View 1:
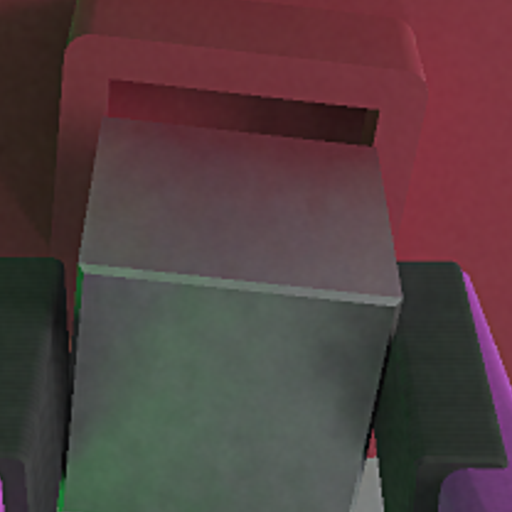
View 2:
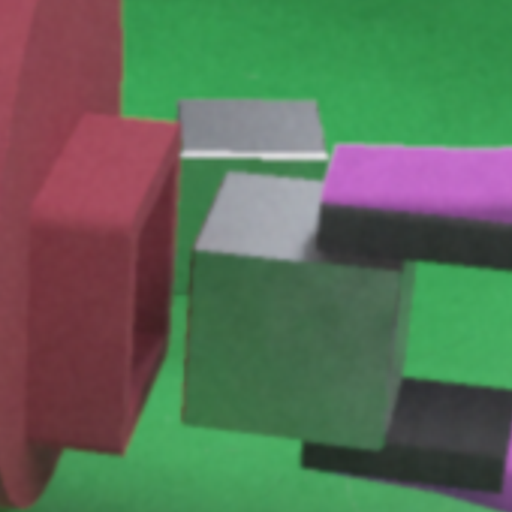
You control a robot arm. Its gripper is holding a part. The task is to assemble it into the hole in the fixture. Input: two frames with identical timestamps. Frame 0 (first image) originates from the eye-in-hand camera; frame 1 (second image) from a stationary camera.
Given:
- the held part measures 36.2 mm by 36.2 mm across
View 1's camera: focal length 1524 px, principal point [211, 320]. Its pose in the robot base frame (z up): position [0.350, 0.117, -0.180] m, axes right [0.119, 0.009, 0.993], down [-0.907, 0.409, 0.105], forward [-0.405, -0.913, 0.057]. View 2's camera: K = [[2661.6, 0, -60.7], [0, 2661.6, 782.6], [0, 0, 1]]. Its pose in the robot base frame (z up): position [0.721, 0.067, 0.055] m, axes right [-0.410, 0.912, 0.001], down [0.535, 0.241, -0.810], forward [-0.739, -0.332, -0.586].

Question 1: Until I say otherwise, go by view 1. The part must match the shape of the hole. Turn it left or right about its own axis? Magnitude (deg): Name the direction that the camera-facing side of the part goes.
0°
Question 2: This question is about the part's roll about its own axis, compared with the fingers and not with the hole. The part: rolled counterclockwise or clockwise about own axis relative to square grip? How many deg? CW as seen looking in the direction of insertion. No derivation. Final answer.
clockwise, 7°
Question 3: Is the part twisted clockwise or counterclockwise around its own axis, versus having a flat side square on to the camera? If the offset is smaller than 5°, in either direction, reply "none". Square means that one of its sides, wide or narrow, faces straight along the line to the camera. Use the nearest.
clockwise
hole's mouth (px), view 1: [227, 212]
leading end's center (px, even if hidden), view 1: [223, 246]
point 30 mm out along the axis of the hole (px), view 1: [227, 328]
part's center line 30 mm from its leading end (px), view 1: [221, 372]
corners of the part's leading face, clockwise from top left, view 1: [107, 119], [369, 149], [327, 361], [88, 336]
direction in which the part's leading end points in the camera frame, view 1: [0.01, -0.55, 0.83]
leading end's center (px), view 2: [202, 297]
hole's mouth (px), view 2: [152, 288]
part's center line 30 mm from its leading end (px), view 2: [359, 315]
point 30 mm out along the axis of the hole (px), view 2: [307, 306]
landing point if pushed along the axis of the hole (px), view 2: [152, 291]
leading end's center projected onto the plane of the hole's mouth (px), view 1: [223, 212]
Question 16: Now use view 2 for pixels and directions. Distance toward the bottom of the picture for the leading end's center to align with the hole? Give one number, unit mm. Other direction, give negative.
-0.6
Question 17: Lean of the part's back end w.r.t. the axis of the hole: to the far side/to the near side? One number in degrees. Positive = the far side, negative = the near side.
0
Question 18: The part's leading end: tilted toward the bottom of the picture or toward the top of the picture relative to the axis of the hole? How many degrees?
0°
